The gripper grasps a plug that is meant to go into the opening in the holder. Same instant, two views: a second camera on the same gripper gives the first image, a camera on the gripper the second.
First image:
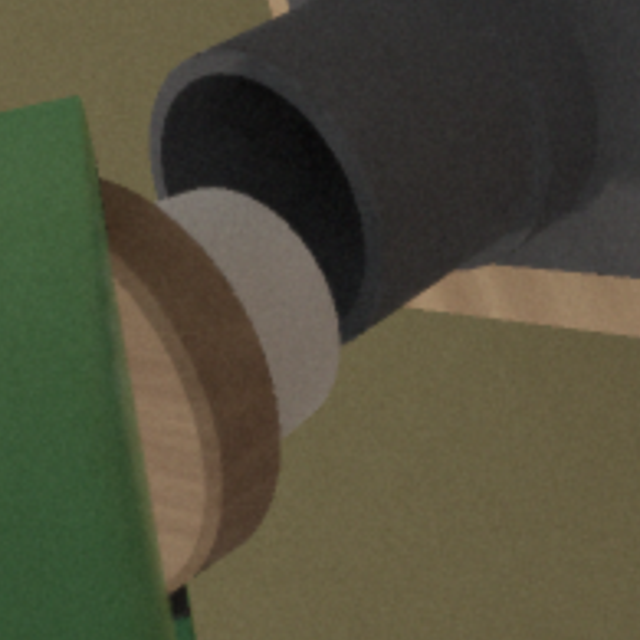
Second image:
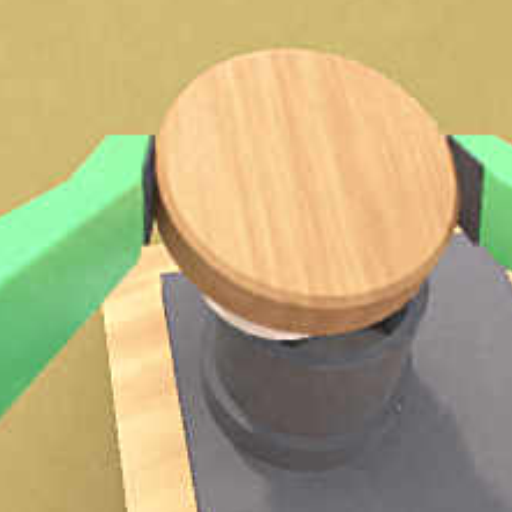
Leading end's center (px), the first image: (238, 309)
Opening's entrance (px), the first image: (257, 206)
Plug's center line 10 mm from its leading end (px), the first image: (169, 347)
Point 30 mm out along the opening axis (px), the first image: (24, 338)
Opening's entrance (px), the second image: (322, 270)
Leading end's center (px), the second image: (276, 259)
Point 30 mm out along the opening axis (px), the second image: (349, 143)
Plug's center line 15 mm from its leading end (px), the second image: (296, 204)
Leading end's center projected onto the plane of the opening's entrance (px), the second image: (272, 283)
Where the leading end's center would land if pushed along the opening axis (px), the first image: (285, 280)

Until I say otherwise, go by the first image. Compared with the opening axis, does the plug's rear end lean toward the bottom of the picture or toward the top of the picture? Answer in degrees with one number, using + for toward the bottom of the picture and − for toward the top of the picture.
-2

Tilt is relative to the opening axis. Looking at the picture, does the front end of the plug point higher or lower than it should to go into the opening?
lower

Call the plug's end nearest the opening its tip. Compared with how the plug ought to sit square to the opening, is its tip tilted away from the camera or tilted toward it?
Away from the camera

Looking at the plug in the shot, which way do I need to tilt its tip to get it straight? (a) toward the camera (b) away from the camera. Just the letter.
a

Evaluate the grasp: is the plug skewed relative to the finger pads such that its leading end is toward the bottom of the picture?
Yes

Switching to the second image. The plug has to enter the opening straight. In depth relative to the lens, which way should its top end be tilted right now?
Away from the lens
